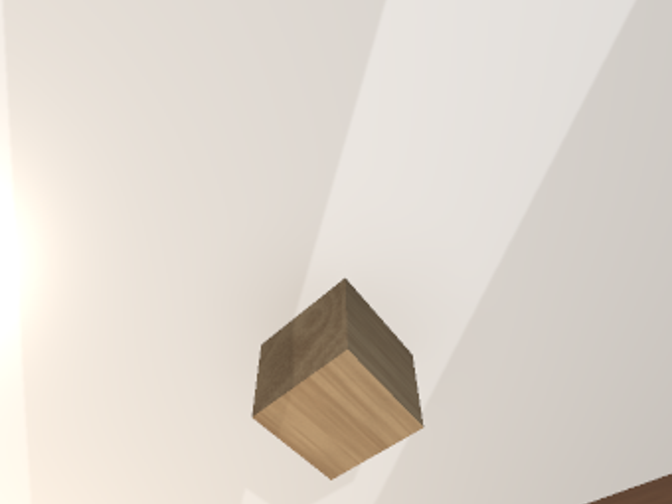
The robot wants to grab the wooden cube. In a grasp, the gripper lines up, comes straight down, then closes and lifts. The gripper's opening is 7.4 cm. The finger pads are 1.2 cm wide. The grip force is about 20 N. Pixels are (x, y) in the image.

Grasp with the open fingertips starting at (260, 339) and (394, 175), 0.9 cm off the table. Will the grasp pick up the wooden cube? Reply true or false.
false
